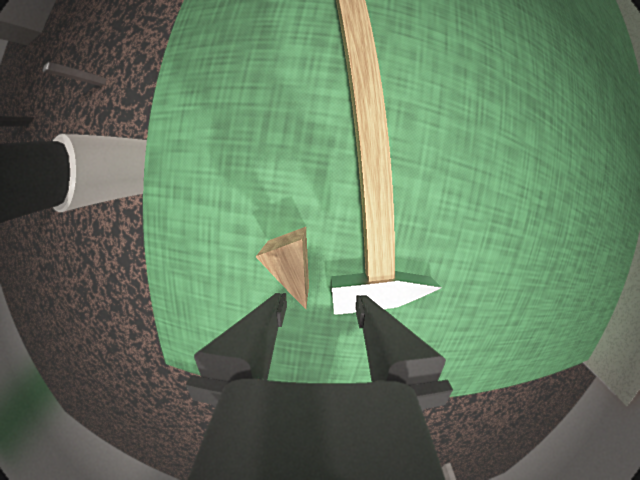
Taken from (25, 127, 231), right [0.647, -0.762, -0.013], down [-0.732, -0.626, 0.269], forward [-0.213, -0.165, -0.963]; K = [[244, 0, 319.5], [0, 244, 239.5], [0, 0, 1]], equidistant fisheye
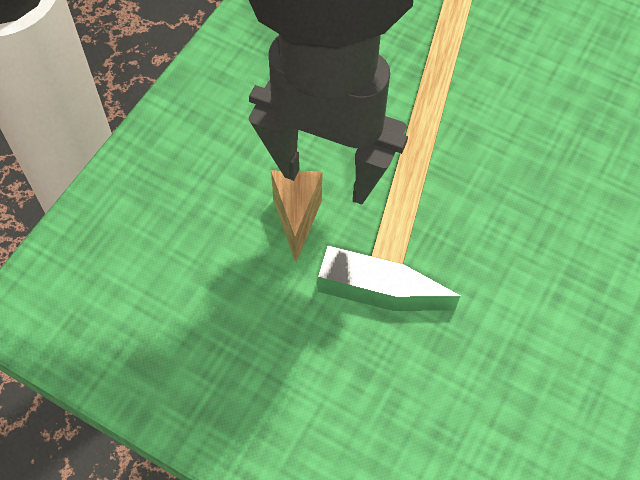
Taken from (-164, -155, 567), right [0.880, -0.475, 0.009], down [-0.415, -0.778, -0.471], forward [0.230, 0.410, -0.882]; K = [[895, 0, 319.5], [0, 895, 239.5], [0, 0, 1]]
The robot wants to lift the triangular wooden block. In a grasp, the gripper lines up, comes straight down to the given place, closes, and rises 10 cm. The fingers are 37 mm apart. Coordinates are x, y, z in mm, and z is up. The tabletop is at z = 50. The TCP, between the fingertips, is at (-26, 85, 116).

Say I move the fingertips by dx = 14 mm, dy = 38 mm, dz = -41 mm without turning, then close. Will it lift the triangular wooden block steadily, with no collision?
No.

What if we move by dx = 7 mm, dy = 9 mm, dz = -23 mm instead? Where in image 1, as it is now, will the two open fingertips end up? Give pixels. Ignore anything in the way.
(286, 264) and (347, 266)

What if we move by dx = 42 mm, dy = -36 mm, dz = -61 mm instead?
(368, 249) and (413, 250)
